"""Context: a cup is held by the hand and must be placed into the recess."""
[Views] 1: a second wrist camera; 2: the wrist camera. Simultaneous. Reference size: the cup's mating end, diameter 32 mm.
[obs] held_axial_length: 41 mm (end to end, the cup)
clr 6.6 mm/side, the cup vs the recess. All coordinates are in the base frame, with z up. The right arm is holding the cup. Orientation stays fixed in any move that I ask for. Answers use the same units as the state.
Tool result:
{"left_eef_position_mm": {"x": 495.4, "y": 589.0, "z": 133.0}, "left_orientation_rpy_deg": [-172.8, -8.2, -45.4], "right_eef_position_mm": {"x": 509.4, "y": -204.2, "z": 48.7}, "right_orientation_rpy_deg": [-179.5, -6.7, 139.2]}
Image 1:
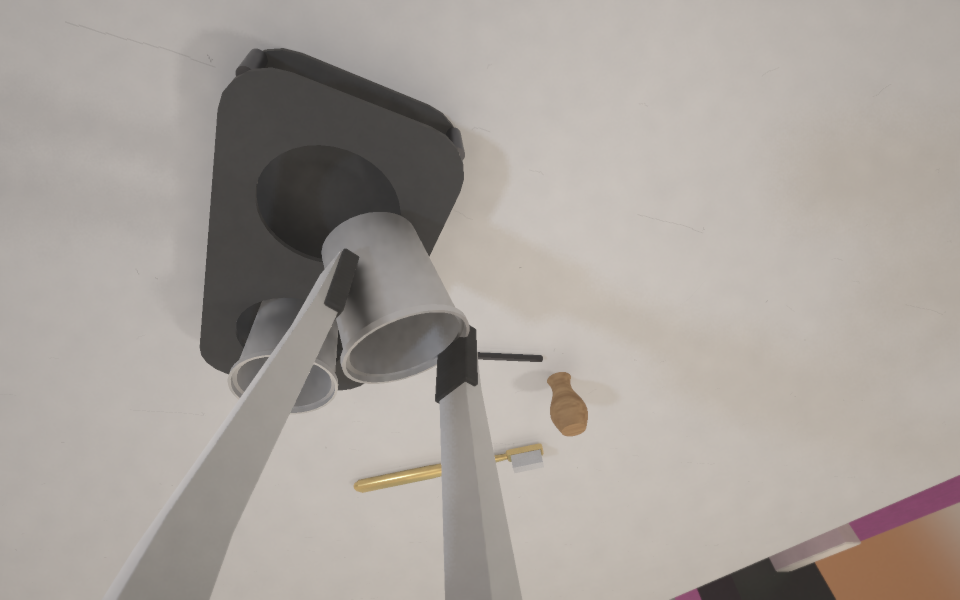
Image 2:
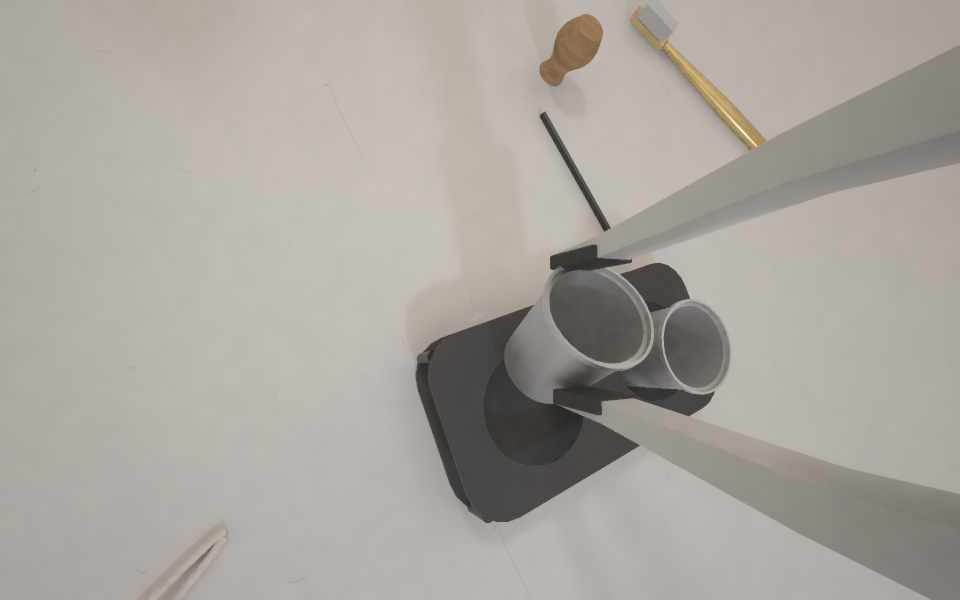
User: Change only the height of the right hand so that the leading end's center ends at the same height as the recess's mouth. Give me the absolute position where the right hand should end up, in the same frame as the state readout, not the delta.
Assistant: {"x": 509.4, "y": -204.2, "z": 42.4}

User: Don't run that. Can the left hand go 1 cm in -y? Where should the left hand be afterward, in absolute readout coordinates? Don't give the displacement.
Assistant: {"x": 495.4, "y": 579.0, "z": 133.0}
